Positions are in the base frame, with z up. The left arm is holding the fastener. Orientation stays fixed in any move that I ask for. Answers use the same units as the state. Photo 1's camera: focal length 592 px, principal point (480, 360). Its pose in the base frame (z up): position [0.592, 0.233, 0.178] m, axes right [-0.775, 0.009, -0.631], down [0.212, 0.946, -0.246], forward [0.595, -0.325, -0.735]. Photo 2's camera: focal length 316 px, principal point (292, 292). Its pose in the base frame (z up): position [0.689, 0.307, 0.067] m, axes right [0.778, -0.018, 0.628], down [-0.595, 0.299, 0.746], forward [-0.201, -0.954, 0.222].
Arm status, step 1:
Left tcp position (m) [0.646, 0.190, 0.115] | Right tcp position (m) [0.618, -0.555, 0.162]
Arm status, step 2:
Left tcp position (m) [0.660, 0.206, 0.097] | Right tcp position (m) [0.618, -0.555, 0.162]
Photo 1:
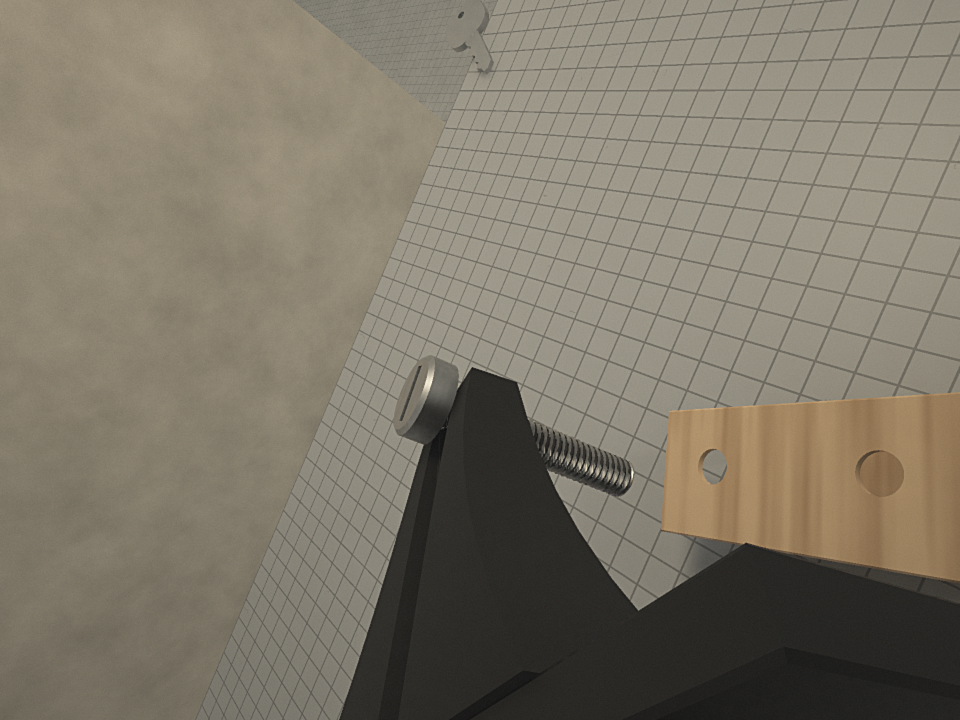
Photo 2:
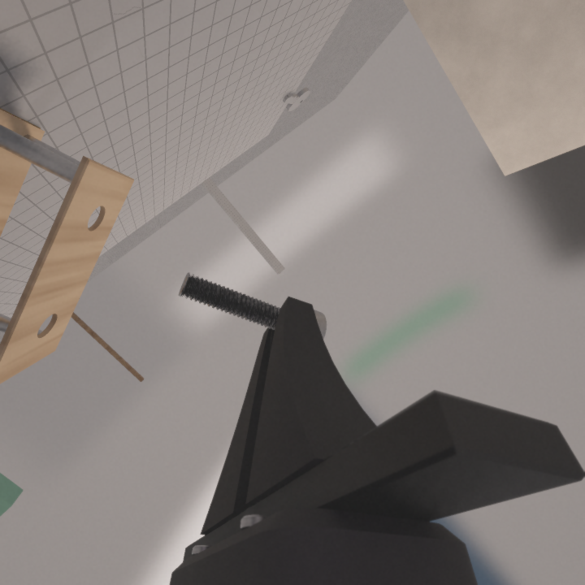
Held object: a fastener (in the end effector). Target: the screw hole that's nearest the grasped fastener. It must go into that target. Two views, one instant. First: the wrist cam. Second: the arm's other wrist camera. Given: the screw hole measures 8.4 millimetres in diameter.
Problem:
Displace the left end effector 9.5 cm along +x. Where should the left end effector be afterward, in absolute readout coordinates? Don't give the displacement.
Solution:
[0.755, 0.206, 0.097]
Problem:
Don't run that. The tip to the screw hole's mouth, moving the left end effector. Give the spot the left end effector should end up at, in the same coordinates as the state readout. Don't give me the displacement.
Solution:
[0.652, 0.201, 0.066]
